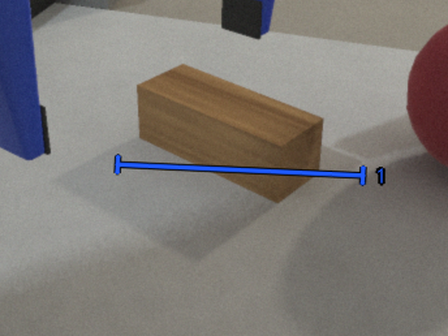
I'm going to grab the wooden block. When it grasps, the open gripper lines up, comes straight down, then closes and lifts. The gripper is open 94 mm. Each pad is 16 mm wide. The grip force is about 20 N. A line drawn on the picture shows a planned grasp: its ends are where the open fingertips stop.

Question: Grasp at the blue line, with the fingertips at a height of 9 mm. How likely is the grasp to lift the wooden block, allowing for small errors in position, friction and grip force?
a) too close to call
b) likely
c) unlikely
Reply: c
